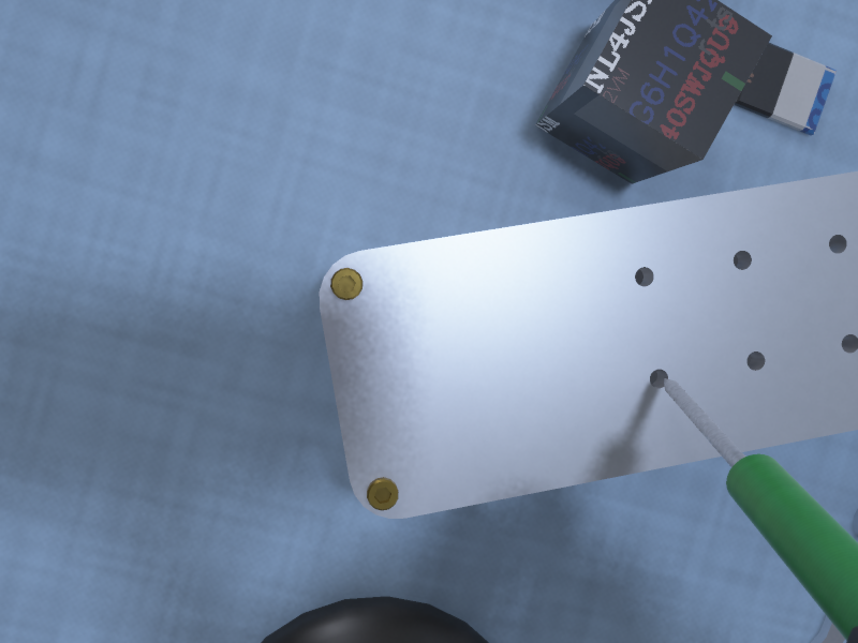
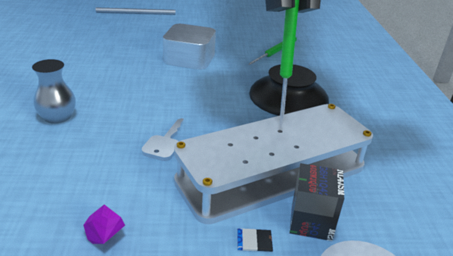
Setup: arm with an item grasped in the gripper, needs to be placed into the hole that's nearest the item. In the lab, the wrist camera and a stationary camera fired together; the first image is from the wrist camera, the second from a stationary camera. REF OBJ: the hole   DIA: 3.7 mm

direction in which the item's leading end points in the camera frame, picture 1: [-0.03, -0.30, 0.95]
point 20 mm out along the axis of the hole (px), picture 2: (283, 106)

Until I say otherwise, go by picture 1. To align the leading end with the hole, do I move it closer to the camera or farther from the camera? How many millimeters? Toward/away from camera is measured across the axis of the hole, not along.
farther, 0.2 mm
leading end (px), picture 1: (664, 379)
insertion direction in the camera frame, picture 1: [-0.11, -0.05, 0.99]

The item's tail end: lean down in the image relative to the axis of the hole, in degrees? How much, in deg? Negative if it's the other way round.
15

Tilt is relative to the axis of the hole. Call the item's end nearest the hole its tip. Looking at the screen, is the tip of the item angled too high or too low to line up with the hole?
Too high
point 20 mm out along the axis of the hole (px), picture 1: (709, 394)
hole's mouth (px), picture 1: (659, 378)
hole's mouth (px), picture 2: (280, 131)
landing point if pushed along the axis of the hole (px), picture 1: (658, 377)
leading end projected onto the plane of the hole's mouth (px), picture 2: (280, 131)
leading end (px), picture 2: (280, 128)
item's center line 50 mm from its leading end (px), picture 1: (800, 530)

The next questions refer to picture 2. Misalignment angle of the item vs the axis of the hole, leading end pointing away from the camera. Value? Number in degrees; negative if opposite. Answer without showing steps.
-14

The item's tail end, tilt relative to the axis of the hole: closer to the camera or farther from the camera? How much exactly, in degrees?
farther, 14°
